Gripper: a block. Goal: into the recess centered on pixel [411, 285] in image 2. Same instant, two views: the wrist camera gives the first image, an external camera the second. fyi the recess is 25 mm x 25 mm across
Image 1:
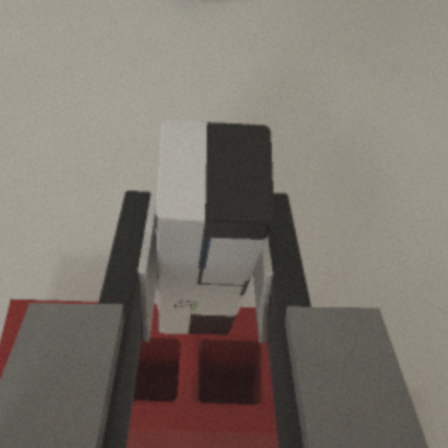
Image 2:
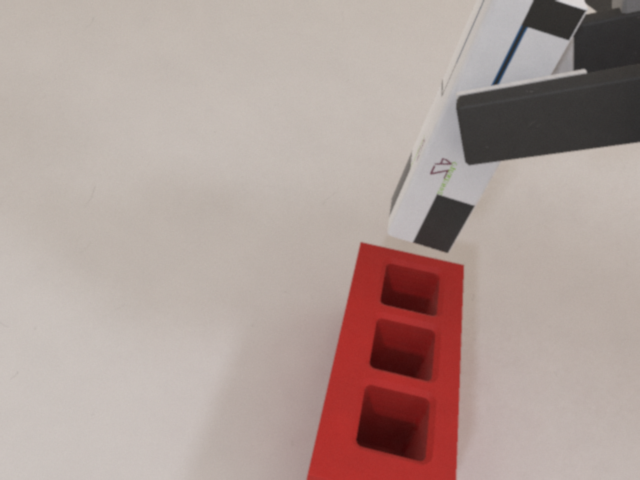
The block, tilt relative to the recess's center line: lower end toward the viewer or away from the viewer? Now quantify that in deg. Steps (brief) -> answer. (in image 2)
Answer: Lower end at [419, 224]
50 mm back along its center line: [478, 105]
If it were straight, that would be at [457, 105]
The difference has a component of 6.6 px away from the viewer
At about 1.68 px/mm, that's 6.6 / 1.68 = 3.9 mm
Its top leans asin(3.9 / 50) = 4° that way, so its lower end points toward the viewer
Final answer: toward, 4 degrees

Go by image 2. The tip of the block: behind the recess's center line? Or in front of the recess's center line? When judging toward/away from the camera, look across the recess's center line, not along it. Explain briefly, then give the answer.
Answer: Image 2: lower end at [419, 224], recess at [411, 285]
Image 1: lower end at [195, 299], recess at [230, 369]
Let g be the gap along the axis, d the offset away from image 2's camera, and s the offset to the right in image 2
s ≈ -4.7 mm
In image 2 it looks 22.2 mm out along the axis: 0.67 g + 0.74 d + 0.01 s = 22.2
In image 1 it looks -14.2 mm across the axis (right is positive): 1.0 d - 0.03 s = -14.2
Solving: g = 49.0 mm, d = -14.3 mm
Final answer: in front

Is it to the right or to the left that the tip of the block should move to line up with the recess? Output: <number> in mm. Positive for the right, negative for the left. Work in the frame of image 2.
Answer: 4.7
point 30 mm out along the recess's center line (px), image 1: [233, 340]
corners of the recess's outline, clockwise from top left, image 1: [199, 337], [261, 339], [262, 403], [196, 401]
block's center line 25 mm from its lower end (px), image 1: [199, 273]
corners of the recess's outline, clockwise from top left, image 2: [387, 259], [441, 271], [437, 314], [380, 301]
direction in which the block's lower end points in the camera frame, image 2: [-0.24, 0.70, 0.67]
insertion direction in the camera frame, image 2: [-0.10, 0.70, 0.71]
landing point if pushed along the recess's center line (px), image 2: [393, 305]
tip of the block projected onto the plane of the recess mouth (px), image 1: [196, 351]

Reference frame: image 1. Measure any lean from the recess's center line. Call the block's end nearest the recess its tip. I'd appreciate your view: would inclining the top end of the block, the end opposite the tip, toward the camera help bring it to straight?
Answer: No
